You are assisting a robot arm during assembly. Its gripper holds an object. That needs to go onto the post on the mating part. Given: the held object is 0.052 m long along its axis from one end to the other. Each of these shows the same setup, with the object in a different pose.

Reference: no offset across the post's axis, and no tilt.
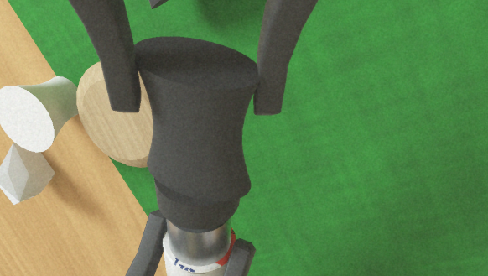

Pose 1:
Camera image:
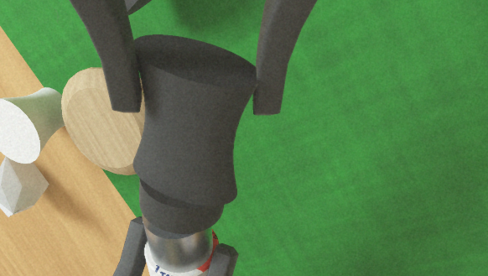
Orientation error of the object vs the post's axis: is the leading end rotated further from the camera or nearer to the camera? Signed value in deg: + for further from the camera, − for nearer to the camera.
-2
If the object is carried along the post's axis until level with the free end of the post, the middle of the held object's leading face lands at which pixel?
(183, 211)

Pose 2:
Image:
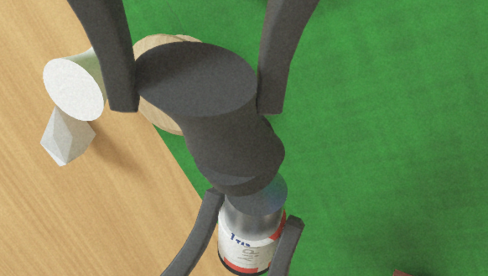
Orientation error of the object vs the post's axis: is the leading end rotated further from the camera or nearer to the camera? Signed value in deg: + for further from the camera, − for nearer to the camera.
15
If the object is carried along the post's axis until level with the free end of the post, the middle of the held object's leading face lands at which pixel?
(240, 181)

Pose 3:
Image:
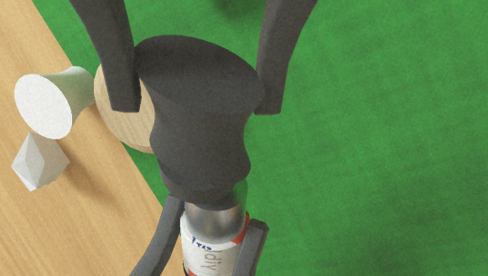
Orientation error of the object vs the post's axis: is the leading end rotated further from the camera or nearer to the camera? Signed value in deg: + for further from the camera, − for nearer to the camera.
18
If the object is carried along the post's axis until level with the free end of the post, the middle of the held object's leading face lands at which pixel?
(200, 183)

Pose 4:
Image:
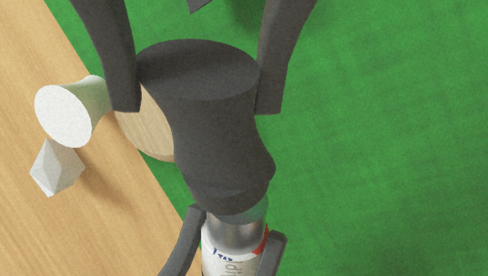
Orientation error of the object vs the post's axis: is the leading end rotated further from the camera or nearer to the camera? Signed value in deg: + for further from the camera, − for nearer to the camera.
9
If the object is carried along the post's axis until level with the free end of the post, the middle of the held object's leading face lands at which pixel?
(228, 206)

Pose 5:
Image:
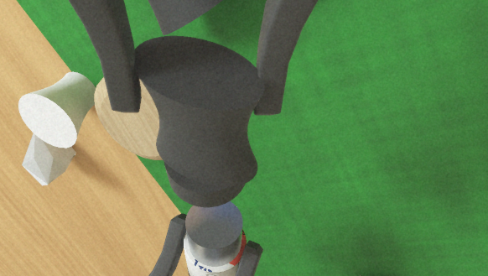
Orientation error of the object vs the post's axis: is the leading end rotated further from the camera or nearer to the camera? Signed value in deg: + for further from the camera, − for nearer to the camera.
3
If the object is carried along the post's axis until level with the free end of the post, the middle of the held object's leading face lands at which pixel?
(210, 211)
